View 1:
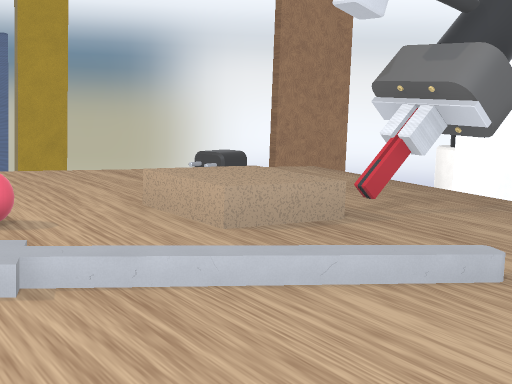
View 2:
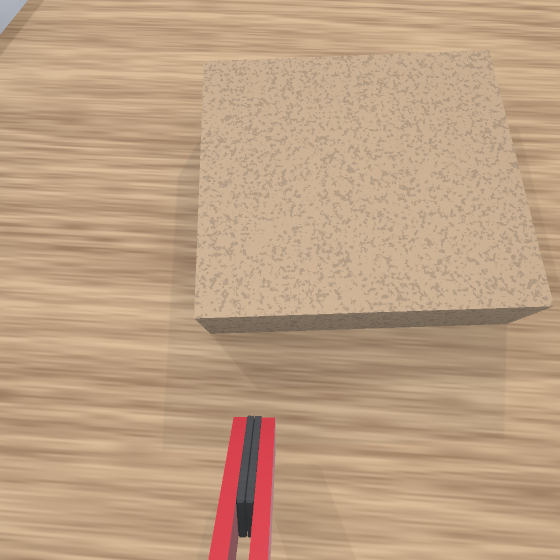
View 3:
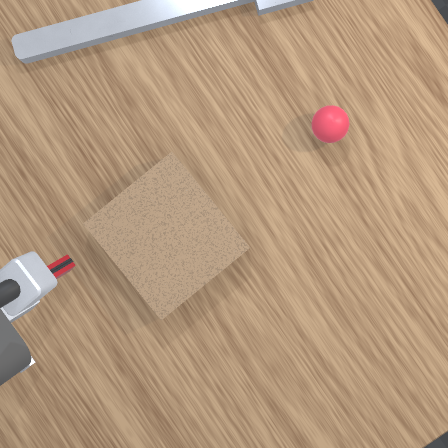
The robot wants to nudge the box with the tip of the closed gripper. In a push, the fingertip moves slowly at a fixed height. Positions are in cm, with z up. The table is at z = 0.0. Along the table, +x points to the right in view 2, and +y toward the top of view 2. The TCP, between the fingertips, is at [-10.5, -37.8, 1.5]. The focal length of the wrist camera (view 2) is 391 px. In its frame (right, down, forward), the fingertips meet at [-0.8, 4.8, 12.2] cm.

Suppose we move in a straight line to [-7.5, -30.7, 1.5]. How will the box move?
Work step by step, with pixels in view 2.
The push goes from [255, 432] to [339, 225].
In view 2, it goes mostly up.
The center of mass is at [352, 189].
The push's line passes through the center of mass.
Pushing up, through the center of mass, slides it with almost no turn.
Answer: It slides along with almost no turn.
